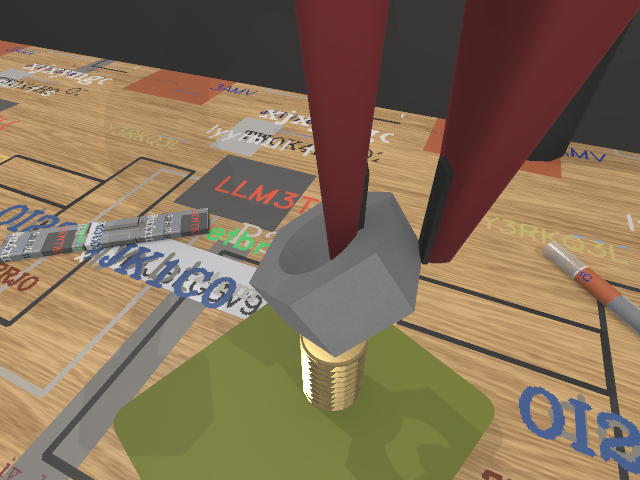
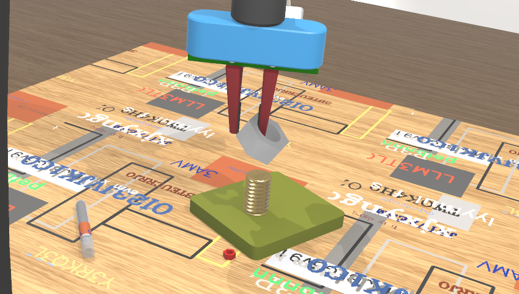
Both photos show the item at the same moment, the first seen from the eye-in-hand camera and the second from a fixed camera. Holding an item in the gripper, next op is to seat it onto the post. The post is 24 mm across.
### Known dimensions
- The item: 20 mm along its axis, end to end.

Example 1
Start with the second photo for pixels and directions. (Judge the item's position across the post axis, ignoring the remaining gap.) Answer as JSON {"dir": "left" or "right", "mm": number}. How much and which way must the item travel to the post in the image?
{"dir": "right", "mm": 5.2}
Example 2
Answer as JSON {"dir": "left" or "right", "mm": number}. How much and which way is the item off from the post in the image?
{"dir": "left", "mm": 5.2}
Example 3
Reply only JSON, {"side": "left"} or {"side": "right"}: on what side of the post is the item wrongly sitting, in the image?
{"side": "left"}
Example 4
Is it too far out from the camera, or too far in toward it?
Too far out from the camera, 3.3 mm.
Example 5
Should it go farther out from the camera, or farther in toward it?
Farther in toward the camera, 3.3 mm.
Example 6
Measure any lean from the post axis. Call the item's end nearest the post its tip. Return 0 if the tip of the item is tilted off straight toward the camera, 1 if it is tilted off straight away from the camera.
1
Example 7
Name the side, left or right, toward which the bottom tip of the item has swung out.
left
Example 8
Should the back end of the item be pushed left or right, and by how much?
Left, 31.0°
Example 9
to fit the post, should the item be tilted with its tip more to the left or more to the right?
right
